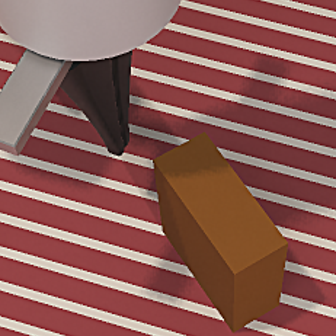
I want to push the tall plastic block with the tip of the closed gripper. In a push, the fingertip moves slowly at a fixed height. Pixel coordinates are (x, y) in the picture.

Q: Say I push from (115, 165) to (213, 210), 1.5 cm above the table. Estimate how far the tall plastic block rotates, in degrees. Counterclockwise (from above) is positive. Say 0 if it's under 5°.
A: -6
